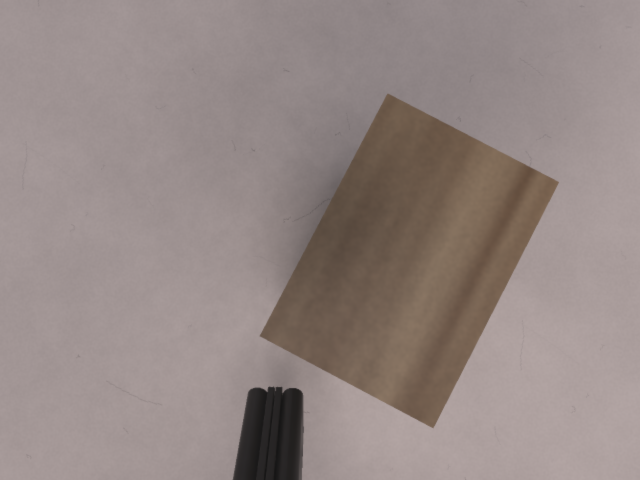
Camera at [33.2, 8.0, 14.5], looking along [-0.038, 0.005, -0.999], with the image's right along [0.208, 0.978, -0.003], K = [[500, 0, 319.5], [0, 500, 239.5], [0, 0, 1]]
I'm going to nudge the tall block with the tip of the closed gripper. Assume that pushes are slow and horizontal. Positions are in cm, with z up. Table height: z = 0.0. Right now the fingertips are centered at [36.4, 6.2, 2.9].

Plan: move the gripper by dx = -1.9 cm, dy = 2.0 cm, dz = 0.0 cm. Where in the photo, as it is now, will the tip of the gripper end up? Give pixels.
[342, 310]

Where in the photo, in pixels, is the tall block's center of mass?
[381, 258]

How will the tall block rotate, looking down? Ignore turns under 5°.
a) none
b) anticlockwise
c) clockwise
a

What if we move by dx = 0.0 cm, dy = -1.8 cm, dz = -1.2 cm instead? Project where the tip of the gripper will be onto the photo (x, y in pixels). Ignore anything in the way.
[213, 411]

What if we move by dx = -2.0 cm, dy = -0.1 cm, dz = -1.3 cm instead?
[262, 321]

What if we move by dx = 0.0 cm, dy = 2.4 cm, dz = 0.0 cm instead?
[377, 389]

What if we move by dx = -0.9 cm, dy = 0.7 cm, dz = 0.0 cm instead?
[297, 368]
